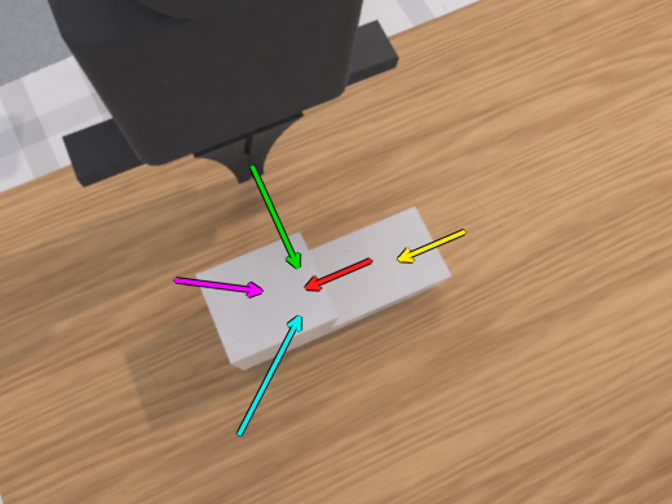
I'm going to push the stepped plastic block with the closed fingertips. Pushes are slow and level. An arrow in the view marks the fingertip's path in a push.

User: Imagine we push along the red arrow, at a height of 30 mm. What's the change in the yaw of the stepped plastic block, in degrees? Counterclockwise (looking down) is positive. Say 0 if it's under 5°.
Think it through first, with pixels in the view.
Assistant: The push goes from (369, 260) to (307, 287).
In the view, it goes mostly left.
The center of mass is at (305, 294). Projected to the push's height, it's at (307, 287).
The push's line passes through the center of mass.
Pushing left, through the center of mass, slides it with almost no turn.
Answer: 0
